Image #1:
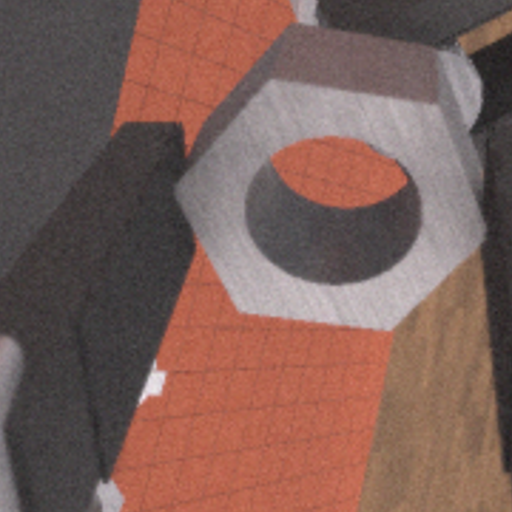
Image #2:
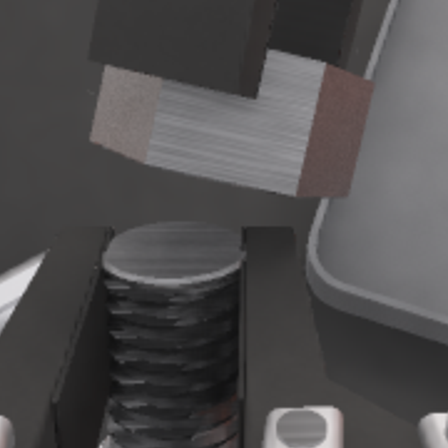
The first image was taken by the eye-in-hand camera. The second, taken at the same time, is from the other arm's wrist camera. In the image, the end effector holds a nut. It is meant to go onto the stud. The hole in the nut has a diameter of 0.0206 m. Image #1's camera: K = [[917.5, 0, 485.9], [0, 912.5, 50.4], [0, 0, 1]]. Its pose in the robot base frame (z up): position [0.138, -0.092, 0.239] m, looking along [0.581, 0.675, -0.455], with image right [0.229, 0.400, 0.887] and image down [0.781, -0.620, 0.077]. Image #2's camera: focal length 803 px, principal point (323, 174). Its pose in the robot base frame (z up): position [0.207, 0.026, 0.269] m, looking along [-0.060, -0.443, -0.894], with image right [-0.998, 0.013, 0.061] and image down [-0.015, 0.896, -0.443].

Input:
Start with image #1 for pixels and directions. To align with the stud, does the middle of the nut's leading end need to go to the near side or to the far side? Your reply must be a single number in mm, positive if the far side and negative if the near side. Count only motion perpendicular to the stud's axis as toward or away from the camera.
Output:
5.5

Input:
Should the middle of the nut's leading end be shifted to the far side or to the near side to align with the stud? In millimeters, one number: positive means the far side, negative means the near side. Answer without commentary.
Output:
5.5

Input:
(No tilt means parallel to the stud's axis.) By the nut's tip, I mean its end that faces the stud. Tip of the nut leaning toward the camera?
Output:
No

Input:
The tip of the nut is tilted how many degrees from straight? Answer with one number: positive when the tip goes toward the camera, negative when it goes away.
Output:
-13°

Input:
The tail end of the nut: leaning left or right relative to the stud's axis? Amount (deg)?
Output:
13° left

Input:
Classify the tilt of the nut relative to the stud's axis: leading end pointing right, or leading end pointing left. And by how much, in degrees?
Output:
13° right
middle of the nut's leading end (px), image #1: (345, 142)
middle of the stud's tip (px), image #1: (422, 109)
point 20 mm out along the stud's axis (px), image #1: (467, 194)
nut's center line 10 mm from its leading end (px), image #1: (339, 181)
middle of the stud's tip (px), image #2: (176, 247)
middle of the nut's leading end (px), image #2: (221, 170)
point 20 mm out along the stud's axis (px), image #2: (172, 96)
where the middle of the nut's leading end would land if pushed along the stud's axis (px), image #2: (221, 214)
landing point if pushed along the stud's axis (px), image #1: (334, 115)

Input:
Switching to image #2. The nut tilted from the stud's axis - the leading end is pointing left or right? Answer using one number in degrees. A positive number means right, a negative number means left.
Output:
-13

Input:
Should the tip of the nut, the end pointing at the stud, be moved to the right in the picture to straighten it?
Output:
Yes
